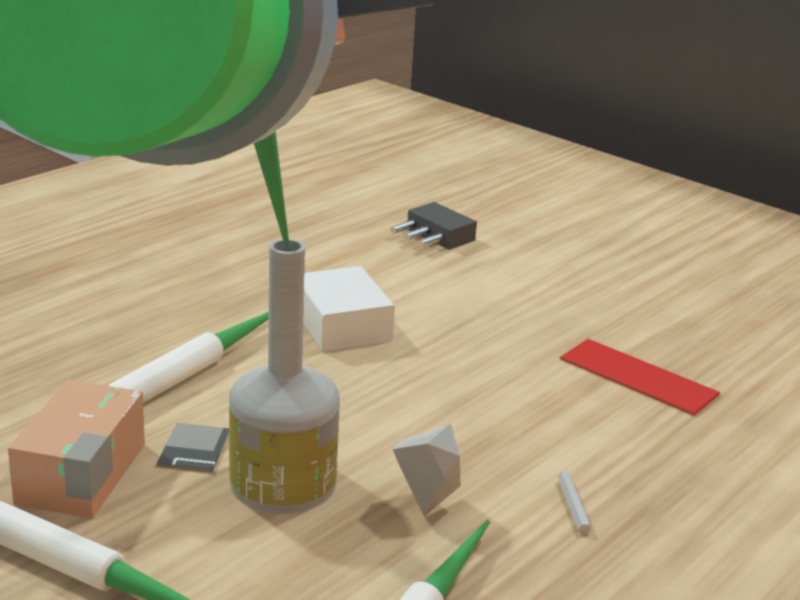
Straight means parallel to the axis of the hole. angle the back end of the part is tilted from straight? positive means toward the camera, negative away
+2°

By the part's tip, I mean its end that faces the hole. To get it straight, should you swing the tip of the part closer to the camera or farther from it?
closer

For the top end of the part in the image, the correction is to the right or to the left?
right

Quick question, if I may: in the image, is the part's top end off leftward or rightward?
It is off 12° leftward.
